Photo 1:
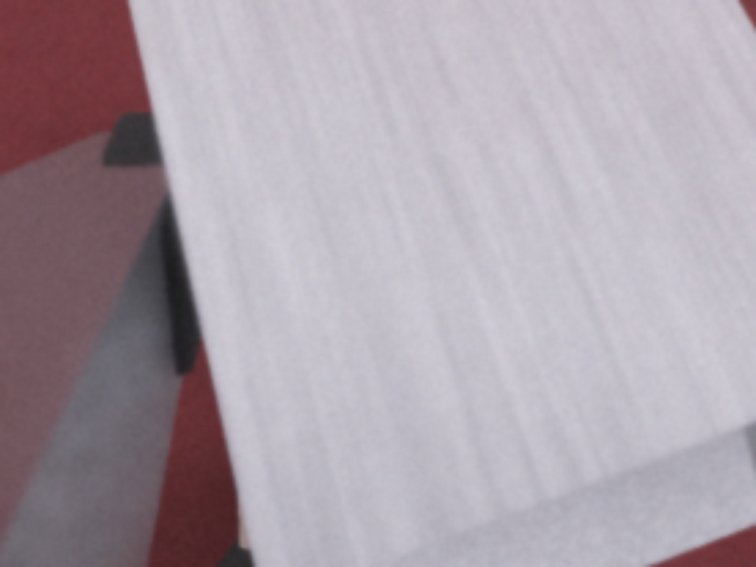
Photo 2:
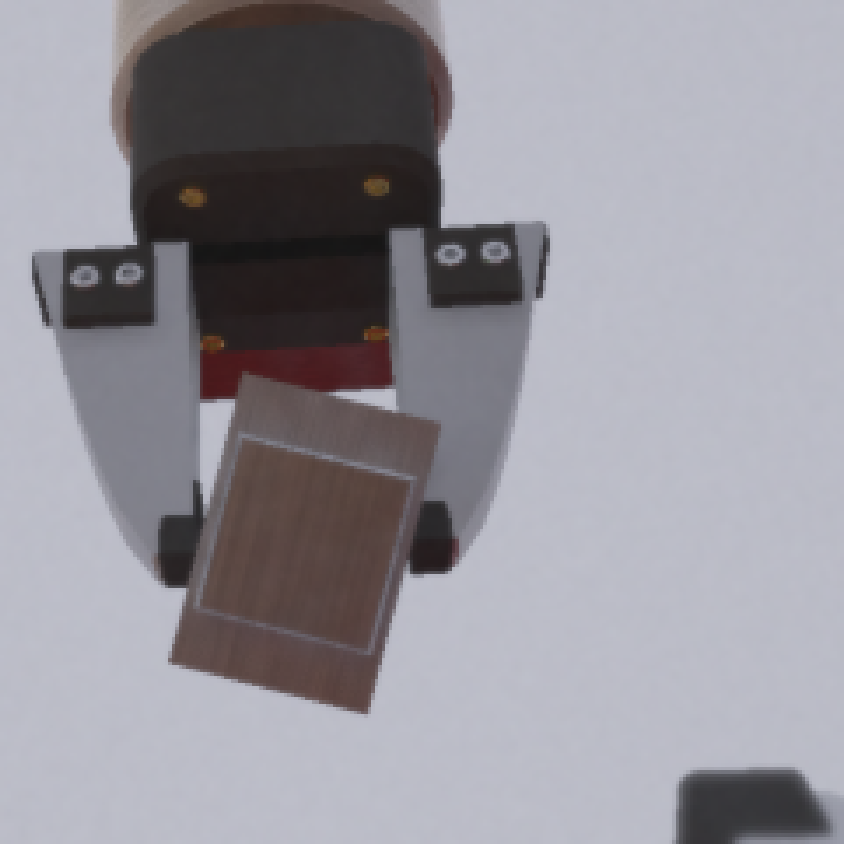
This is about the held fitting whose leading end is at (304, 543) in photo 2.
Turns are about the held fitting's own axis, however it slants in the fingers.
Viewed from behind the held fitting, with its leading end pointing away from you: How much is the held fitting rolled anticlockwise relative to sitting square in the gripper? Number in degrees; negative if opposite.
18
